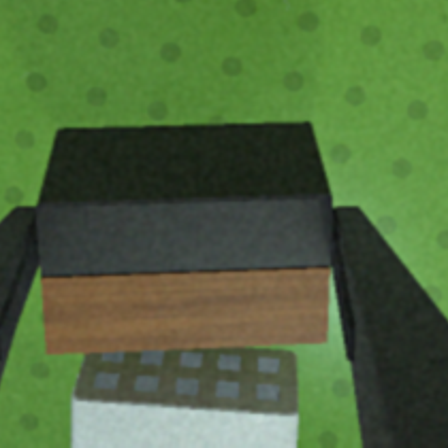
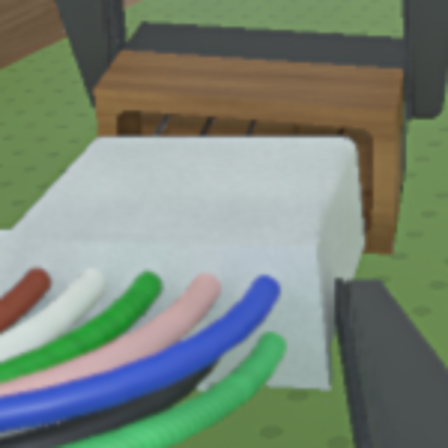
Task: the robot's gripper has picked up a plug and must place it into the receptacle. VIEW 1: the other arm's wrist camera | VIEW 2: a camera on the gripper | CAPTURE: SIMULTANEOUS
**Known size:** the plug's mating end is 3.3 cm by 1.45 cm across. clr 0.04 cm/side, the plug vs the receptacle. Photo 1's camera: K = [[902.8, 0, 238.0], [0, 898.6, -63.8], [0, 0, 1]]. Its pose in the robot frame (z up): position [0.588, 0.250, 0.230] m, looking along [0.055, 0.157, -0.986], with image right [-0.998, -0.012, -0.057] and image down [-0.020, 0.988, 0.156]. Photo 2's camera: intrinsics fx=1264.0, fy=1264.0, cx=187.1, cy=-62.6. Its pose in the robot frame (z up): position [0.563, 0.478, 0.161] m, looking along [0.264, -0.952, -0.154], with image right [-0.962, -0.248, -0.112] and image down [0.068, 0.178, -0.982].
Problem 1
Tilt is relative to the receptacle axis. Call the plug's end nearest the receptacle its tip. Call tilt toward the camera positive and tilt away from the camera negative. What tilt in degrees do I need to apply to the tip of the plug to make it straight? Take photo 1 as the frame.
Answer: +5°
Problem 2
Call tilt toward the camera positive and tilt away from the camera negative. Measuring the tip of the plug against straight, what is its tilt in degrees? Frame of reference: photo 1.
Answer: -5°
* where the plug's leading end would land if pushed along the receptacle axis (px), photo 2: [242, 150]
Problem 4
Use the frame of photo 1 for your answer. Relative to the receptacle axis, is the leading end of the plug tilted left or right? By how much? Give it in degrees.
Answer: right, 3°
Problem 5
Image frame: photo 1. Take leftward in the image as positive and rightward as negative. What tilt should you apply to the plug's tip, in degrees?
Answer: 3°
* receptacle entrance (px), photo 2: [242, 171]
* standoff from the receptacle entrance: 10.9 mm
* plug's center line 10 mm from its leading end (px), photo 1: [186, 430]
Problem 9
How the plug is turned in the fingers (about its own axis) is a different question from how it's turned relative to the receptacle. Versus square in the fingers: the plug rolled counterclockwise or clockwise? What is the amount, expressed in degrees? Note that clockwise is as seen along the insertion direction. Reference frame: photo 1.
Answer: counterclockwise, 5°
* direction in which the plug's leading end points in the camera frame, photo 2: [0.28, -0.22, 0.93]
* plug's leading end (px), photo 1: [189, 372]
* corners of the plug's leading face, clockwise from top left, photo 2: [91, 136], [355, 137], [365, 252], [105, 244]
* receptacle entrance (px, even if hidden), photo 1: [187, 298]
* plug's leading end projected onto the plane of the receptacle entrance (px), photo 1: [188, 312]
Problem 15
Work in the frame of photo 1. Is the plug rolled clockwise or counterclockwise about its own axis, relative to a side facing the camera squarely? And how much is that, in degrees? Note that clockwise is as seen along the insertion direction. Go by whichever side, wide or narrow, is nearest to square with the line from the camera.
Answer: counterclockwise, 4°
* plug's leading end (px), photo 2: [225, 193]
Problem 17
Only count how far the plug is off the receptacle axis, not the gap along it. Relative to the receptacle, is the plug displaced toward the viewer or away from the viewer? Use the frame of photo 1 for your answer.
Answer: Toward the viewer
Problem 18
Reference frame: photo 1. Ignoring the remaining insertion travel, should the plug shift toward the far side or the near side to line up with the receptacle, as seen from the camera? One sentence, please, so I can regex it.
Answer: It should shift toward the far side.
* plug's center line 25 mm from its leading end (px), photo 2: [164, 293]
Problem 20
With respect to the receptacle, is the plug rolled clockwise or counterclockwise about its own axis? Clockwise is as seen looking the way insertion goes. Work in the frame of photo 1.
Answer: counterclockwise
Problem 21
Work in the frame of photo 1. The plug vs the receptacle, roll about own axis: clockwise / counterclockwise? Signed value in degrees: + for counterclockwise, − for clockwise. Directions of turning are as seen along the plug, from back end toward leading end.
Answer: +6
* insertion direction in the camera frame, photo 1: [0.00, -0.96, -0.29]
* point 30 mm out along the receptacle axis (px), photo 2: [190, 306]
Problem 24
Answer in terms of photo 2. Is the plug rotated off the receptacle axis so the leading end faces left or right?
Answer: right
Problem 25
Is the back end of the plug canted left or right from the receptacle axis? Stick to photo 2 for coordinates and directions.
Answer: left
